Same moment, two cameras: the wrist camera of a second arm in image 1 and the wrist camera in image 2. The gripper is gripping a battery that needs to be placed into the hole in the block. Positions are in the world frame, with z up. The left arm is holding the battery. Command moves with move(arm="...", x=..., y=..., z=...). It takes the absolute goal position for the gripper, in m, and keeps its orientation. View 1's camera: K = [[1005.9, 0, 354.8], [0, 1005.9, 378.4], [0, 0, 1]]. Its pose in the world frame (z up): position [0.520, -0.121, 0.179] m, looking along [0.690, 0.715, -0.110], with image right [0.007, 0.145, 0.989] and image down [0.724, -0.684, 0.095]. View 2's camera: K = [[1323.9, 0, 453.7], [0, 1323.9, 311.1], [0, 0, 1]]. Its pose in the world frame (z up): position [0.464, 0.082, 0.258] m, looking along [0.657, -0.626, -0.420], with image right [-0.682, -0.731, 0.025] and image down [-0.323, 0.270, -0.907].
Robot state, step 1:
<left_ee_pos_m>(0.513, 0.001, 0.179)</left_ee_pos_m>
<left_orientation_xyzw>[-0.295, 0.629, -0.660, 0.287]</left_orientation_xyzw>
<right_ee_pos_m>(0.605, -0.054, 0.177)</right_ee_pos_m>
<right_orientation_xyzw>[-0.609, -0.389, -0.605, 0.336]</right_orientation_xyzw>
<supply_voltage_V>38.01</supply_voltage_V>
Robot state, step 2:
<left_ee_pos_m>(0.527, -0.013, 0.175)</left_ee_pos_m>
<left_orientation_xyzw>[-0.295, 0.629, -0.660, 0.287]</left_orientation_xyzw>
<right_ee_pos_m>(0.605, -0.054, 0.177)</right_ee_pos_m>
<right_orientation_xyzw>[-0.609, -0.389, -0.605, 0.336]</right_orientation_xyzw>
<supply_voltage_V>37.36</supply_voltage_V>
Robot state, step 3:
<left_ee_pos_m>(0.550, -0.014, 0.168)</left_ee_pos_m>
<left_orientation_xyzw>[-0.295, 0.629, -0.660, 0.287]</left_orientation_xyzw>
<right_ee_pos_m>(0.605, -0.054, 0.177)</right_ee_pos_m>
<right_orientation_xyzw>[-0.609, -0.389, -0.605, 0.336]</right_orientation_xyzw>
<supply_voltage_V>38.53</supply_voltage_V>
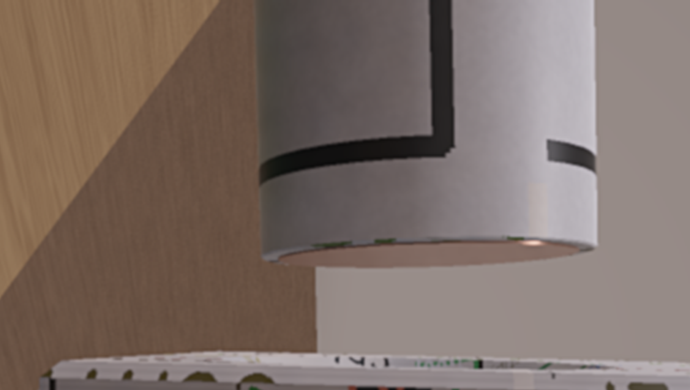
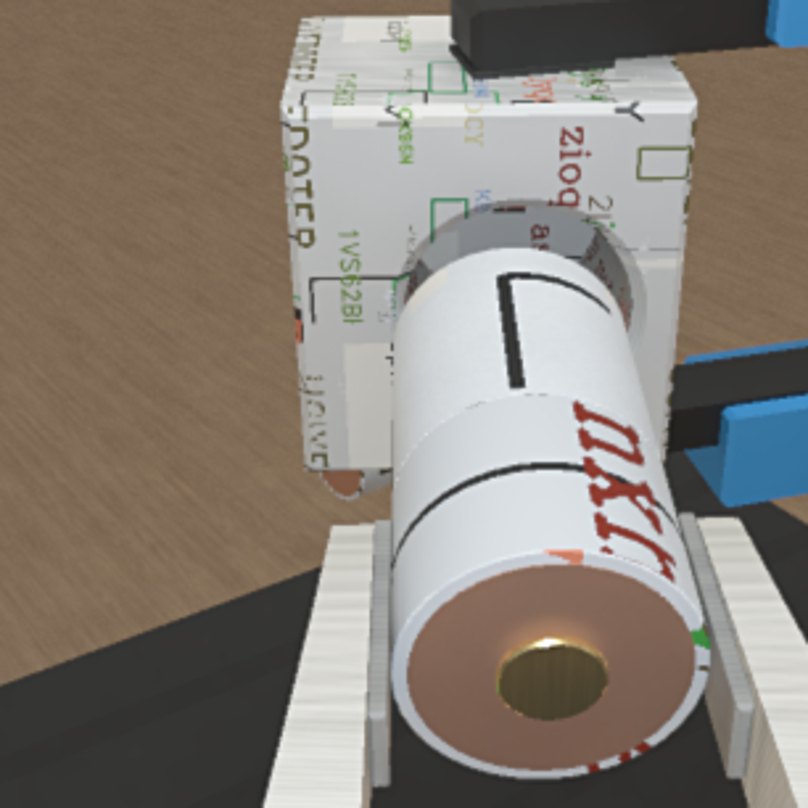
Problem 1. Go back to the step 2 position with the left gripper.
move(arm="left", x=0.527, y=-0.013, z=0.175)
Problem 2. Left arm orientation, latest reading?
[-0.295, 0.629, -0.660, 0.287]
